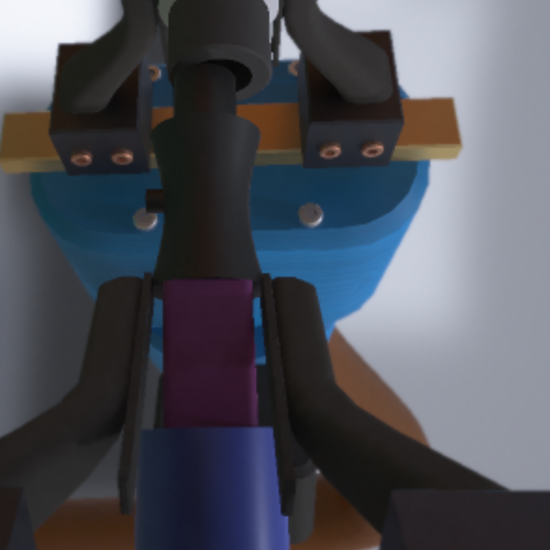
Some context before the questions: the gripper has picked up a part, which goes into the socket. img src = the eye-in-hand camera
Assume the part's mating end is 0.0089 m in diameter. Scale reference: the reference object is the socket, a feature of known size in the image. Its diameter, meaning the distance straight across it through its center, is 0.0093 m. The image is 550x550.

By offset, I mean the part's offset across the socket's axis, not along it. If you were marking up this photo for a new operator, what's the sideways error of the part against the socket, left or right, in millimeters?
Left, 2 mm
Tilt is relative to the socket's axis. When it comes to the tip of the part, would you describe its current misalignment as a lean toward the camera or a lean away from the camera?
Toward
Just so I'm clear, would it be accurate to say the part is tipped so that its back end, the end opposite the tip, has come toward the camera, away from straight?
No
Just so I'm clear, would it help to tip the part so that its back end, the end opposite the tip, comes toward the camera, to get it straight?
Yes
